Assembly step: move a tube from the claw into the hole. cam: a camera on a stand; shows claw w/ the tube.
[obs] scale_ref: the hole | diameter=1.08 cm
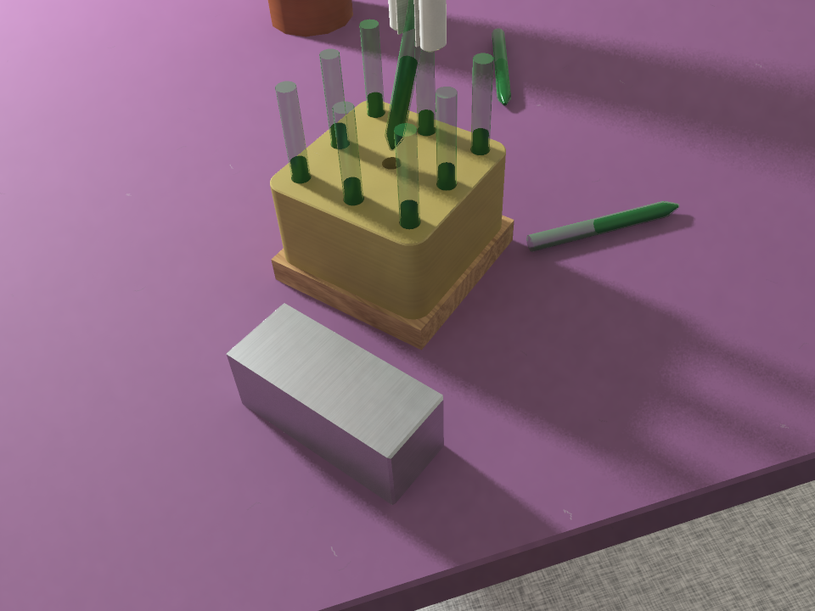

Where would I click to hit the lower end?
[391, 149]
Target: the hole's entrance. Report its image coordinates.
[391, 163]
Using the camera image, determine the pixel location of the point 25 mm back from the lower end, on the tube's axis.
[398, 112]
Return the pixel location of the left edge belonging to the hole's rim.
[381, 163]
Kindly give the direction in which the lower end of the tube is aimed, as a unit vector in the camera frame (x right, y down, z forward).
[-0.16, 0.60, 0.78]
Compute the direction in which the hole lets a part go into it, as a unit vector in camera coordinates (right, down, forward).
[0.04, 0.68, 0.74]
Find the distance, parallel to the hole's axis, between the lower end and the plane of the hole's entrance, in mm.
8.5 mm
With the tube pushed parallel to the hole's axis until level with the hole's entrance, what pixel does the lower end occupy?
[392, 162]
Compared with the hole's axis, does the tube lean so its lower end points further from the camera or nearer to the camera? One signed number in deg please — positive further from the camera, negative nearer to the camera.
6
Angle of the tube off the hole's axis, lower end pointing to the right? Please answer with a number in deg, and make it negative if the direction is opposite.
-11
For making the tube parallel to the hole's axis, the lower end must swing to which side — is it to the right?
Yes
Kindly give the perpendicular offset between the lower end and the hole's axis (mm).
1.0 mm
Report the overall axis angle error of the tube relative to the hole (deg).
12 deg
